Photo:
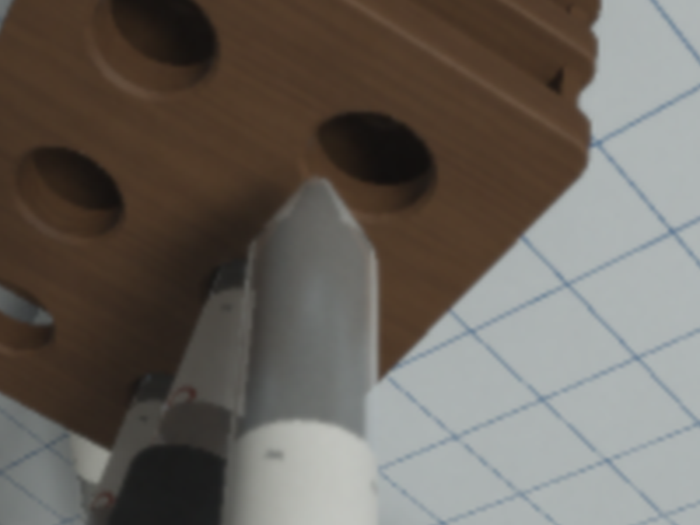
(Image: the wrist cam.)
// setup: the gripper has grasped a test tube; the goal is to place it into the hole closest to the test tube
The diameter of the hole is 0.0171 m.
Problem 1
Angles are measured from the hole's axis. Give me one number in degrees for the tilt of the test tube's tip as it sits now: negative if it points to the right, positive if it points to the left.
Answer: +11°

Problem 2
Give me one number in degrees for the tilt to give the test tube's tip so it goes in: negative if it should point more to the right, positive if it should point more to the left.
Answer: -11°

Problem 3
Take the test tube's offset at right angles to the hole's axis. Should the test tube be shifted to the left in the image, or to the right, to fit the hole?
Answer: It should be shifted to the right.

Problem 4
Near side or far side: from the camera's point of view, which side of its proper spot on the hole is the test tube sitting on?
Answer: Near side
